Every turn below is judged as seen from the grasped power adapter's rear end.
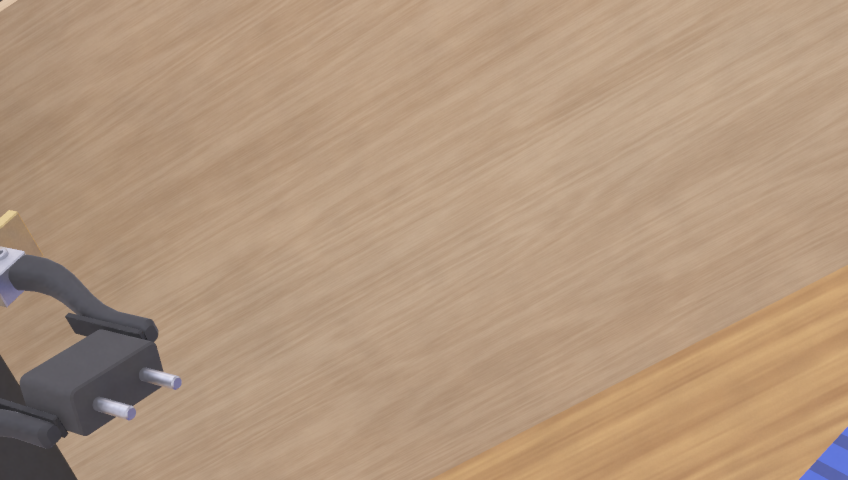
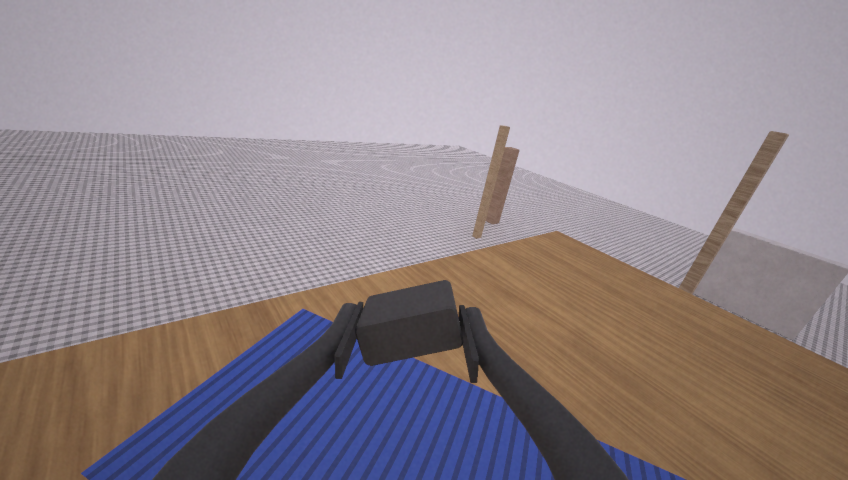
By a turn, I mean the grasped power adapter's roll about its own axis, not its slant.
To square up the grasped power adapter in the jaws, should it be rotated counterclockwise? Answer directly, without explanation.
No
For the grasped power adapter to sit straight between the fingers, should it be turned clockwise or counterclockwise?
Clockwise
